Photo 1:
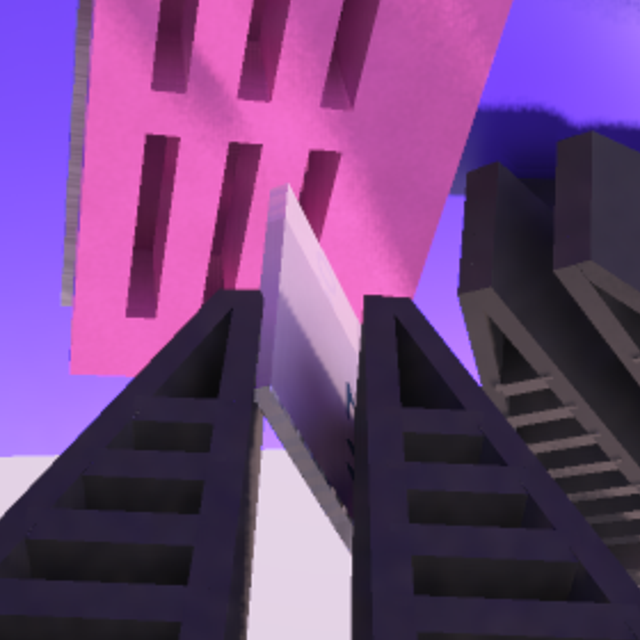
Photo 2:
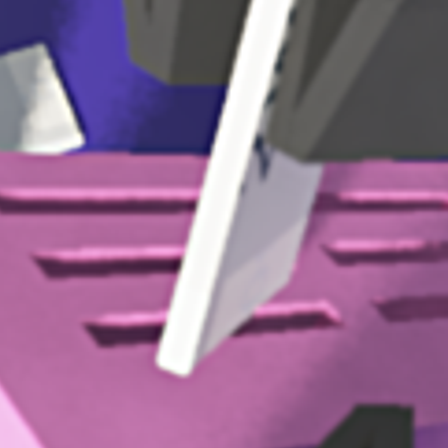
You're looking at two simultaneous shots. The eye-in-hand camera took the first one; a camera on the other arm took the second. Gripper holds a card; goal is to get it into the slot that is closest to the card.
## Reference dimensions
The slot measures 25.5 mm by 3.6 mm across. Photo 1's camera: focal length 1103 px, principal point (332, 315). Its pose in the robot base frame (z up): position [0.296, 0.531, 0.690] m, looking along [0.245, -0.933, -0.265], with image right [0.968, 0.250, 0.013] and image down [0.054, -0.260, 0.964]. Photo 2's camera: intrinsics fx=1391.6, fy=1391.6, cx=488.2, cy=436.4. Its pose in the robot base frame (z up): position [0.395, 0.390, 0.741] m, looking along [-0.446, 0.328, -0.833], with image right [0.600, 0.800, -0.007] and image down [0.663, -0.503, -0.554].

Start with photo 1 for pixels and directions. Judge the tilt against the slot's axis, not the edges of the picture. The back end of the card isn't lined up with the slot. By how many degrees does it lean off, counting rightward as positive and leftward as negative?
-8.8°

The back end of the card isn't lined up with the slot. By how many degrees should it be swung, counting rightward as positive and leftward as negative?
+8.8°

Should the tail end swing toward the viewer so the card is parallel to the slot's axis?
No

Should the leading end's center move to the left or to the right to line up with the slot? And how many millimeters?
Left, 1.5 mm

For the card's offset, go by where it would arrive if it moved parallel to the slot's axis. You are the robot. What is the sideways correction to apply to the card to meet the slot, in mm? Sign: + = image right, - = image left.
-1.5 mm

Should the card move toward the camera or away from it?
toward

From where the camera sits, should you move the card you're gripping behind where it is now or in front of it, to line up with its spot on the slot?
In front

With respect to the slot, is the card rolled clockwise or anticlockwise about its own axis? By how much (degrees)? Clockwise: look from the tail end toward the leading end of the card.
Anticlockwise, 33.8°

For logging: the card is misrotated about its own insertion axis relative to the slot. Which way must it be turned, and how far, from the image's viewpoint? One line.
clockwise 33.8 degrees

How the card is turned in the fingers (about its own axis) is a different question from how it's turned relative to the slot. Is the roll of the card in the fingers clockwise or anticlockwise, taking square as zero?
Anticlockwise
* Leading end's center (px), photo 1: (322, 267)
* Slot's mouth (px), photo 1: (303, 243)
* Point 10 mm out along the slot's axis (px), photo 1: (315, 301)
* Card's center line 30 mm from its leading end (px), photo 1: (314, 462)
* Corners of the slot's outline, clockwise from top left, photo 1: (309, 148), (342, 151), (298, 326), (269, 324)
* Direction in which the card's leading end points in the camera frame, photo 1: [0.02, -0.64, 0.77]
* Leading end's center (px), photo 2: (229, 319)
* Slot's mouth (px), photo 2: (222, 323)
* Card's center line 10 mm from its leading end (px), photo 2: (261, 208)
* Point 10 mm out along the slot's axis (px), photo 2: (263, 226)
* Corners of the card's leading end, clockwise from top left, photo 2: (159, 364), (266, 273), (287, 282), (185, 375)
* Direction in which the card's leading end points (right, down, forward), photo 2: [-0.33, 0.84, 0.43]
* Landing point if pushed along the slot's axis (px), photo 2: (220, 340)
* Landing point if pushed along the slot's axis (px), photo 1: (319, 255)
